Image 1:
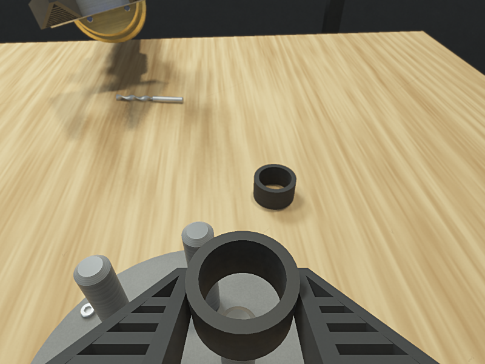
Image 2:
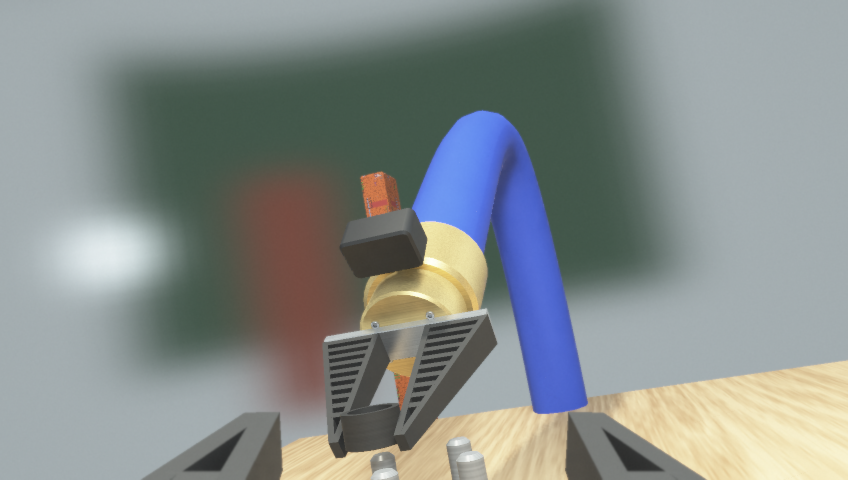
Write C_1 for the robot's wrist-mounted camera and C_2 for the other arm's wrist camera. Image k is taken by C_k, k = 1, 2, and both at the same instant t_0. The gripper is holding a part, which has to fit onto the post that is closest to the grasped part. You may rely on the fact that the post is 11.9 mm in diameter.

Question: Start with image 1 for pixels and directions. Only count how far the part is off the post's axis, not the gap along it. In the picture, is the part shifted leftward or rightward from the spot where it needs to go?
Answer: It's shifted rightward.
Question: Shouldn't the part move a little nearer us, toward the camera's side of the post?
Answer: Yes
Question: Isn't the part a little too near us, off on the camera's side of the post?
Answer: No
